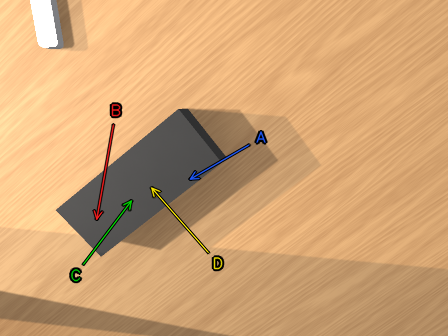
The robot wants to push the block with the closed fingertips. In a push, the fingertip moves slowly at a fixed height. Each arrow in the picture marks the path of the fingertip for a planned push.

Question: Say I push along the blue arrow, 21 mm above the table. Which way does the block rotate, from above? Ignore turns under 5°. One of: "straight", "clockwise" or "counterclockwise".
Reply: clockwise
